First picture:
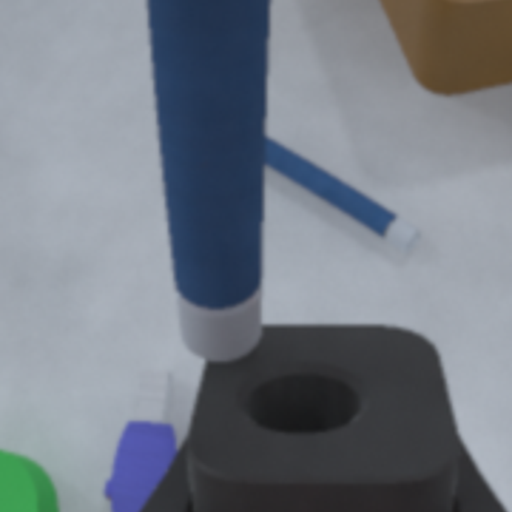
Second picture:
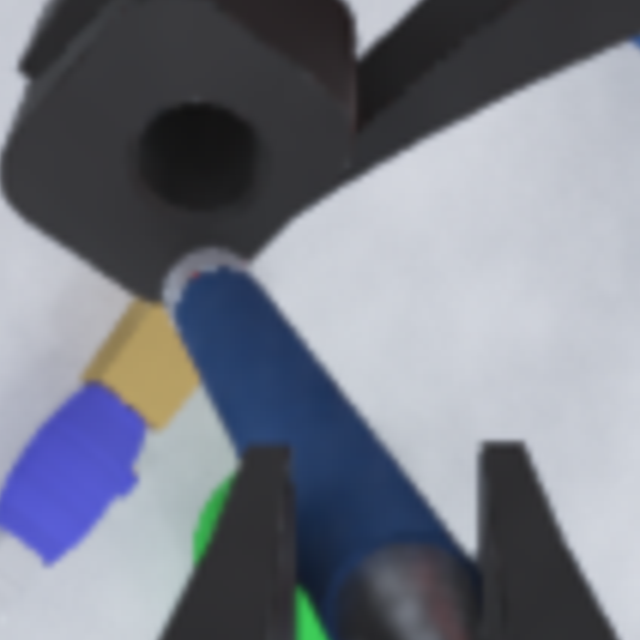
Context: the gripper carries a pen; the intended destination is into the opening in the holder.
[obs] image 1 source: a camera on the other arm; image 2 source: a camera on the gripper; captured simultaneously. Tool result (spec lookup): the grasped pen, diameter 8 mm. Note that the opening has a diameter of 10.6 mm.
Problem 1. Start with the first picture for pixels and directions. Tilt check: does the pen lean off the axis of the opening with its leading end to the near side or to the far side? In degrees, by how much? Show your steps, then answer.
If it were straight, the pen would be seen about 62° from end-on
It's seen about 38° from end-on
Its back end leans 62 - 38 = 24° to the near side, so its leading end points to the far side
So: Far side, 24 degrees
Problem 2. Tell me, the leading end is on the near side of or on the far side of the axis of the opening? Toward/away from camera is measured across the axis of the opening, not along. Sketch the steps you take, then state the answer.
The first picture: leading end at (221, 334), opening at (302, 395)
The second picture: leading end at (209, 291), opening at (198, 162)
Let g be the gap along the axis, d the offset away from the first picture's camera, and s the offset to the right in the first picture
s ≈ -7.4 mm
In the first picture it looks 6.3 mm out along the axis: 0.84 g + 0.53 d + 0.03 s = 6.3
In the second picture it looks 10.9 mm out along the axis: 0.5 g + 0.79 d - 0.36 s = 10.9
Solving: g = 2.0 mm, d = 9.2 mm
So: Far side
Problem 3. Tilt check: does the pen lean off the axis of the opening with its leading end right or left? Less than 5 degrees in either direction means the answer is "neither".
neither
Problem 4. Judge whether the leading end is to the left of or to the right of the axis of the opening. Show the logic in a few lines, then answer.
Leading end at (221, 334), opening at (302, 395)
Gap along the axis ≈ 1.9 mm
Pushed straight in, it lands at (222, 350)
Its miss has a component of 77.7 px left
Scale that way ≈ 10.46 px/mm
Offset = 77.7 / 10.46 = 7.4 mm
So: Left
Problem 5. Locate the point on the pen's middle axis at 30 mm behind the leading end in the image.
(210, 80)
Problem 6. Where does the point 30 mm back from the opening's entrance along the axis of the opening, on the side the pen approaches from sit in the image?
(299, 59)
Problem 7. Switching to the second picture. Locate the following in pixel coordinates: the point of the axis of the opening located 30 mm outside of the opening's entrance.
(161, 376)
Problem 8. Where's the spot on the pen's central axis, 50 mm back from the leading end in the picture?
(320, 473)
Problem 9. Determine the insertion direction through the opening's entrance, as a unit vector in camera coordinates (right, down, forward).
[-0.02, -0.71, 0.71]
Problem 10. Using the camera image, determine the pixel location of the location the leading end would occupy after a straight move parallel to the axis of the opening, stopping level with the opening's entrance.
(210, 280)
